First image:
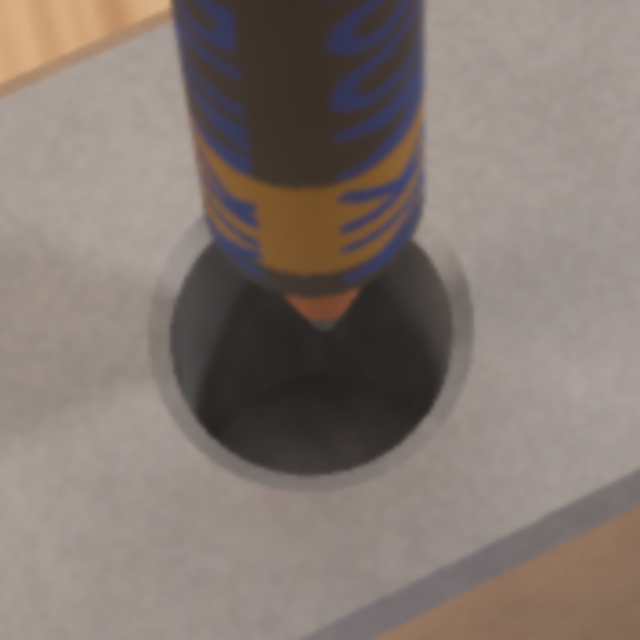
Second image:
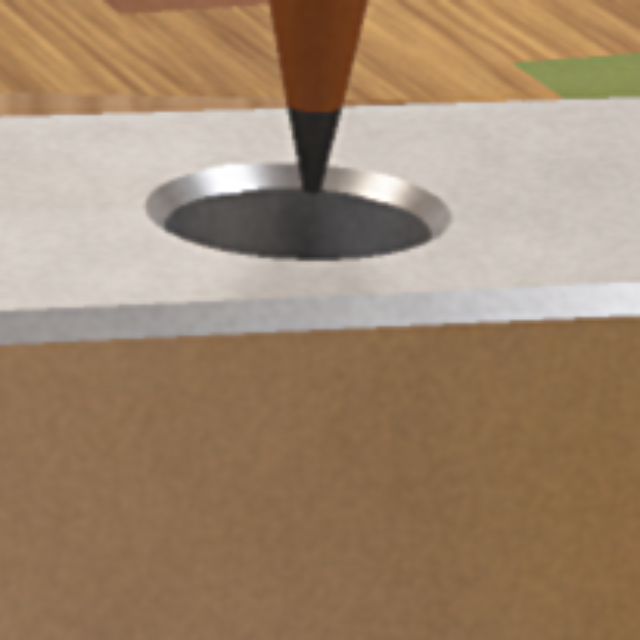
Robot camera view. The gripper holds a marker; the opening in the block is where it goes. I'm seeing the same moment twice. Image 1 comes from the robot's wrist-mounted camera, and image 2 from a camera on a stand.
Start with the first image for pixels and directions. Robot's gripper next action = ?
It's lined up and straight, so slide it straight in.
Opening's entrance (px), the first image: (311, 327)
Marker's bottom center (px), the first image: (324, 320)
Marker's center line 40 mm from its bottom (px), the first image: (304, 73)
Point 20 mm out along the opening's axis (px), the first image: (300, 218)
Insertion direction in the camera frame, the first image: [-0.01, 0.52, 0.85]
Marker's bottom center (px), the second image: (311, 190)
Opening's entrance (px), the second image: (298, 210)
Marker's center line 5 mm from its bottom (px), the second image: (314, 115)
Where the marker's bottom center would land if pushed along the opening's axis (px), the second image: (311, 211)
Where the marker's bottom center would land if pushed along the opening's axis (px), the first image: (324, 328)
